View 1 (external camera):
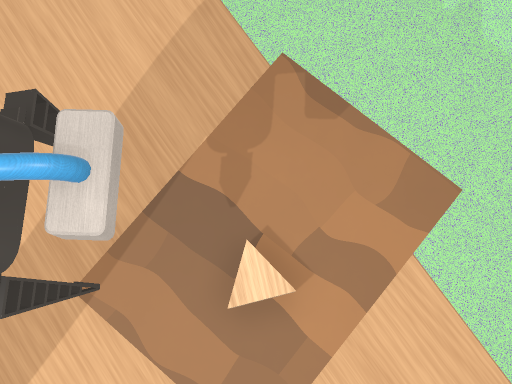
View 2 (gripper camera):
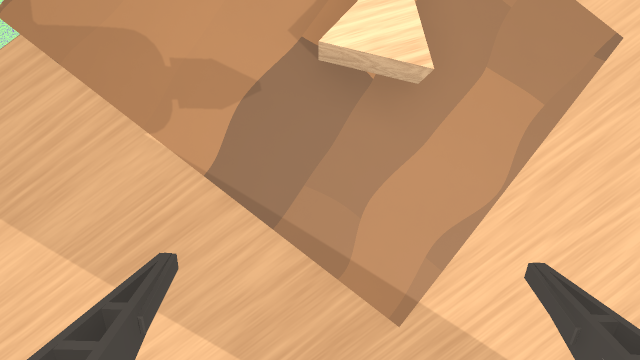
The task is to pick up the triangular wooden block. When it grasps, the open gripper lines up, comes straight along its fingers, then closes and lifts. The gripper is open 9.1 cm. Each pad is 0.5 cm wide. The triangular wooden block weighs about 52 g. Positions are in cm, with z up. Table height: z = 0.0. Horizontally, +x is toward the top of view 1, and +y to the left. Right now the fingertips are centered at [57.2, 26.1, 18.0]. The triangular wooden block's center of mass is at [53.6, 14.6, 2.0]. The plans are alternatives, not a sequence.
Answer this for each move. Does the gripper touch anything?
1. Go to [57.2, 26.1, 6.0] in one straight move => No.
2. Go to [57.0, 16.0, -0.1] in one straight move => Yes.
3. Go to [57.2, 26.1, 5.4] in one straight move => No.
